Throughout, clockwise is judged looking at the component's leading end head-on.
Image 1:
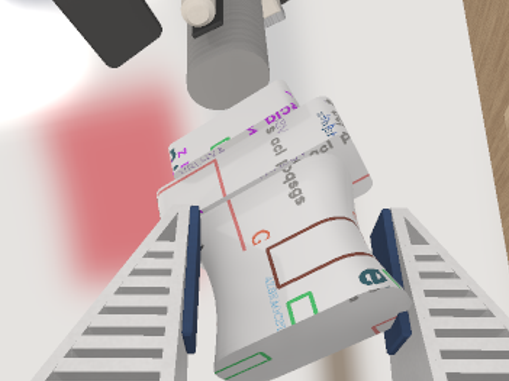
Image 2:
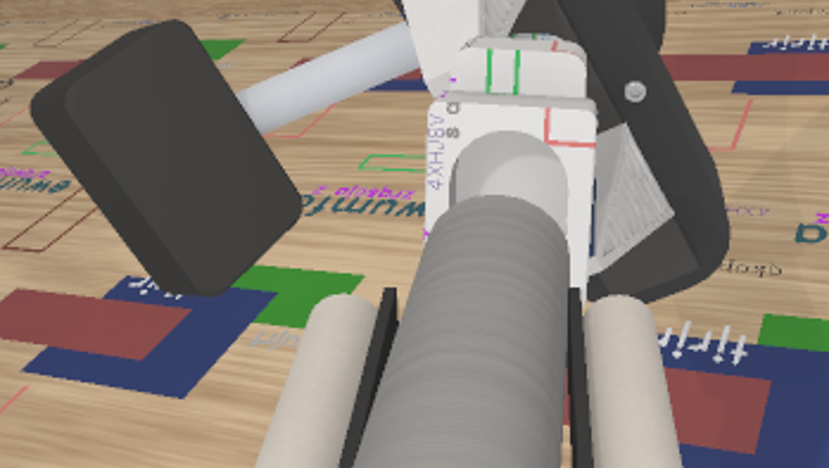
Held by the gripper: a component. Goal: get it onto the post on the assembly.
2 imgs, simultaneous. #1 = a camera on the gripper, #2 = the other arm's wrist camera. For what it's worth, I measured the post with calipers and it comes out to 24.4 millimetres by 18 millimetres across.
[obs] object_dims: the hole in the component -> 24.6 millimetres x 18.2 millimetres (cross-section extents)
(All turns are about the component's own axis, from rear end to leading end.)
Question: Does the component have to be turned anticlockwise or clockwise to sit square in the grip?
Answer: Anticlockwise
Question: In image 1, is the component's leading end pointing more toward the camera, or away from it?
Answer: Away
